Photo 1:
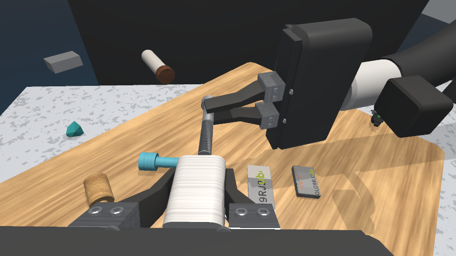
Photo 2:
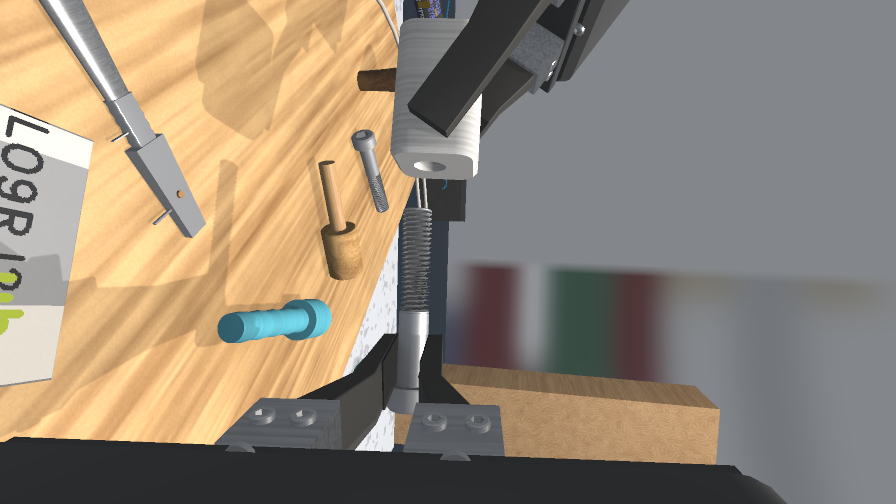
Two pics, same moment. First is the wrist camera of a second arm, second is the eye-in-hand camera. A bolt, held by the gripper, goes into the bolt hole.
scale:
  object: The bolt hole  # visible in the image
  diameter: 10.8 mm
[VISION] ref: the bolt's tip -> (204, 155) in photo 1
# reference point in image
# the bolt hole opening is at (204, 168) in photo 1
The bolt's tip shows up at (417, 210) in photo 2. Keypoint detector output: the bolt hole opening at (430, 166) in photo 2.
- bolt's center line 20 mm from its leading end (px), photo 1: (206, 135)
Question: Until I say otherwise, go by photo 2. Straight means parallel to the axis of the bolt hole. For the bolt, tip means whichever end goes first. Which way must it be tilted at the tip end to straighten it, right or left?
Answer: right
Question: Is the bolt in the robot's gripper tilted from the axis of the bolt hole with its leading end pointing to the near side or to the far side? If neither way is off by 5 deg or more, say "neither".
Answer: neither
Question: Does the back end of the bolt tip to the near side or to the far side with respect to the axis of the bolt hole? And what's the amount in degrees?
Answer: 1 deg to the far side
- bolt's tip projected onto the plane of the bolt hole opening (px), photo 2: (420, 167)
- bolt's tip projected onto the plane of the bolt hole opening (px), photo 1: (202, 171)
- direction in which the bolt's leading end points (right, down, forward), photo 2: [0.03, -1.00, 0.10]
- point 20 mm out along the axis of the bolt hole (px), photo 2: (425, 225)
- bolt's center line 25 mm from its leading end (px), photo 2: (415, 285)
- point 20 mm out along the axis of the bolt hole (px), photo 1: (206, 146)
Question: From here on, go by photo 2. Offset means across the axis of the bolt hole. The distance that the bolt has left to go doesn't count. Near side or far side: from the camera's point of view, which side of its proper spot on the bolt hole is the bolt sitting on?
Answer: Far side
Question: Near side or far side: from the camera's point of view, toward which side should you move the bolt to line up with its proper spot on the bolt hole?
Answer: Near side
